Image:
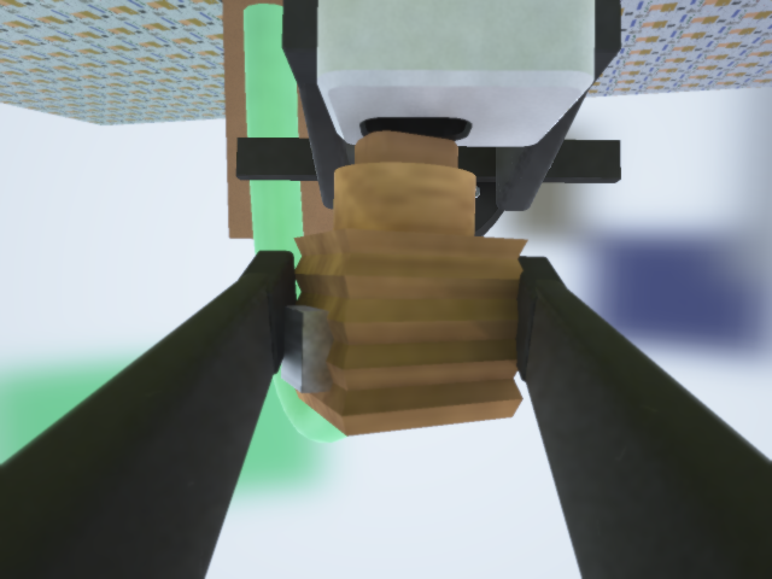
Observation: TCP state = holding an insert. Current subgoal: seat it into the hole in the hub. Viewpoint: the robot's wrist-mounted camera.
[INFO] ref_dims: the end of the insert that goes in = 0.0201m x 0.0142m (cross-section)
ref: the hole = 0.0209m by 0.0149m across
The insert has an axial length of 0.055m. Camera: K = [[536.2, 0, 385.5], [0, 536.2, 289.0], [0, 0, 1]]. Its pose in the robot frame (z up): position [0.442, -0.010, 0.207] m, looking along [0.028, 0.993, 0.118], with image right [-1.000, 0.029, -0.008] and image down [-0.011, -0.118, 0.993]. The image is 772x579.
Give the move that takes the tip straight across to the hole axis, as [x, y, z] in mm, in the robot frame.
[-1.8, 0.0, 0.0]

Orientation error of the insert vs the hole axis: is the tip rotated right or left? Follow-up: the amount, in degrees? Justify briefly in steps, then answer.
Tip at [406, 142]
50 mm back along its center line: [400, 382]
If it were straight, that would be at [403, 383]
The difference has a component of 2.5 px left
At about 4.79 px/mm, that's 2.5 / 4.79 = 0.5 mm
Its back end leans asin(0.5 / 50) = 1° that way, so its tip points right
Answer: 1° right

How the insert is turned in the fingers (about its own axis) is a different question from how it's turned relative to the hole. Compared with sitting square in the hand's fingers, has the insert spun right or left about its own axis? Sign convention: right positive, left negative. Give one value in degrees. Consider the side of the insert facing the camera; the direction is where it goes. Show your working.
Across its tip, its midline runs from [364, 136] to [445, 148]
Square in the fingers, that would run from [360, 141] to [452, 143]
So it's rolled about 27° right
Answer: 27

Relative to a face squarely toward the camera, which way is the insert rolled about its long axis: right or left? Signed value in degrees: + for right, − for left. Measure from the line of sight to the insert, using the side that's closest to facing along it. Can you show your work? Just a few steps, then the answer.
Across its tip, its midline runs from [364, 136] to [445, 148]
Square to the camera, that would run from [360, 142] to [452, 143]
So it's rolled about 27° right
Answer: 27

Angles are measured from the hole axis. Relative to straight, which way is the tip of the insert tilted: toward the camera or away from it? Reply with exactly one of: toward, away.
toward

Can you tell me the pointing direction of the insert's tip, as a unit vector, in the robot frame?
[-0.01, 0.09, -1.00]

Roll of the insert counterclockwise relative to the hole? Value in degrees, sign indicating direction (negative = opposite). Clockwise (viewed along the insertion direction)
-27

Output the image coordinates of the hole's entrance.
[415, 130]

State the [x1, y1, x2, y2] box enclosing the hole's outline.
[364, 118, 467, 140]

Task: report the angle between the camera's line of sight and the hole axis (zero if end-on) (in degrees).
73

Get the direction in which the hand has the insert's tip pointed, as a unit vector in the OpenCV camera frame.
[0.02, -1.00, -0.03]

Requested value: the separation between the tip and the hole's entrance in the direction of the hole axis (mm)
2.6

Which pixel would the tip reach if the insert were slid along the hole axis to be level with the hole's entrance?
[406, 130]
